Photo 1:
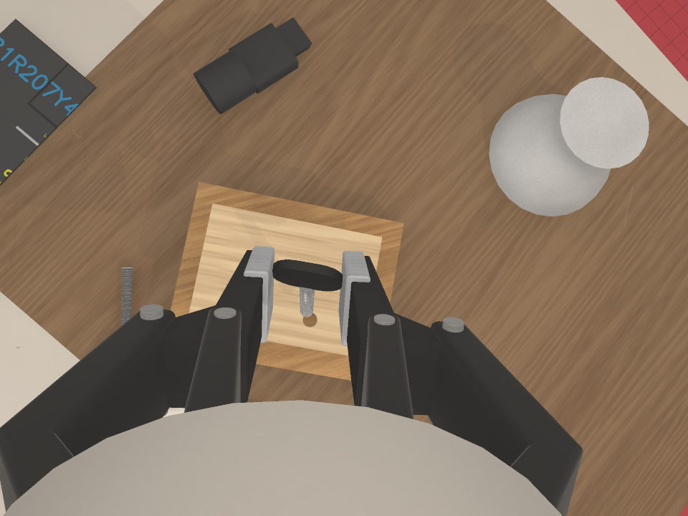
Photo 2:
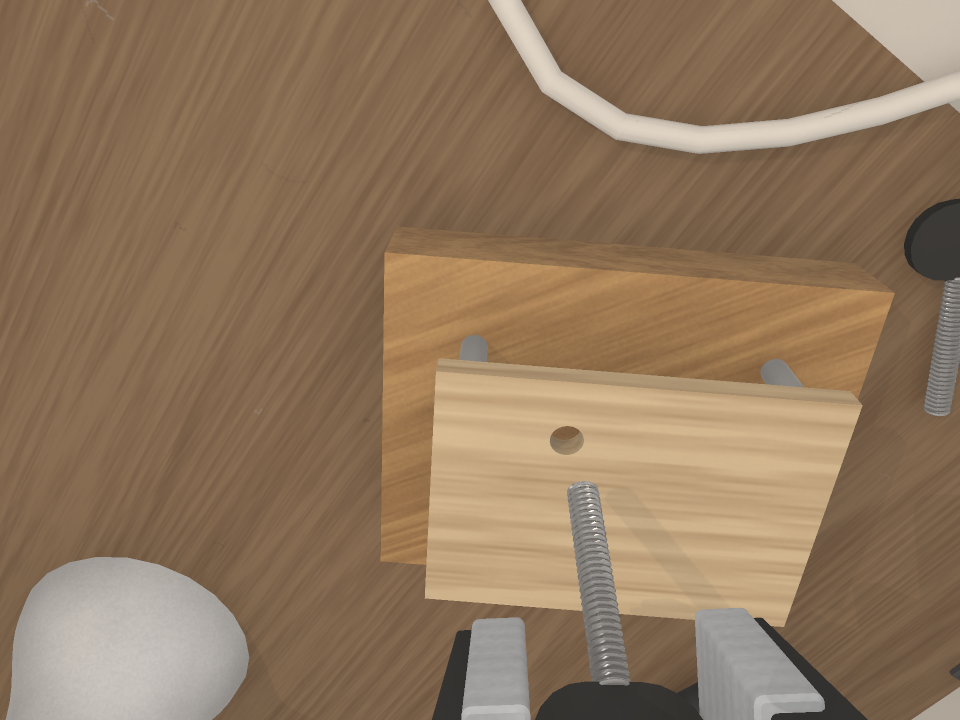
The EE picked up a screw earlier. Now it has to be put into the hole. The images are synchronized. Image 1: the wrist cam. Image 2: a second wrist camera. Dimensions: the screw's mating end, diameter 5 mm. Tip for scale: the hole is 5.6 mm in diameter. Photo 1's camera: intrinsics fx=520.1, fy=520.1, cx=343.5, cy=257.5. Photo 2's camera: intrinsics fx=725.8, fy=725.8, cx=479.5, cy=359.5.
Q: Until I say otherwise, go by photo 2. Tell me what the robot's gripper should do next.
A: Swing the screw's tail end 17 degrees closer to the camera, pivoting on its tip. Shift the screw 1 mm left and 4 mm closer to the camera. Then guide it straight in.
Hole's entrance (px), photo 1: [310, 319]
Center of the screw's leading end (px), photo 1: [306, 310]
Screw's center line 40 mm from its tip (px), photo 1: [307, 273]
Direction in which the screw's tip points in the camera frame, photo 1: [-0.07, 0.37, 0.93]
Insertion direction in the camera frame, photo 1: [-0.10, 0.09, 0.99]
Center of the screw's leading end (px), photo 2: [582, 490]
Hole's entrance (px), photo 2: [566, 440]
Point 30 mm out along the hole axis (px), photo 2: [583, 570]
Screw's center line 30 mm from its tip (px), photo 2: [611, 686]
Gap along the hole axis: 9 mm
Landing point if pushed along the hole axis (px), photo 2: [577, 457]
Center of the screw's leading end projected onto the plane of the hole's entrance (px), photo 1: [305, 310]
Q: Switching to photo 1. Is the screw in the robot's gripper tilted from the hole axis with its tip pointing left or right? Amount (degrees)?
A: Right, 1 degree
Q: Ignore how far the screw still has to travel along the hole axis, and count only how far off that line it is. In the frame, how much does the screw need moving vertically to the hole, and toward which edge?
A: 4 mm, toward the bottom edge
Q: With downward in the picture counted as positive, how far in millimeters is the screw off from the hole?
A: -4 mm
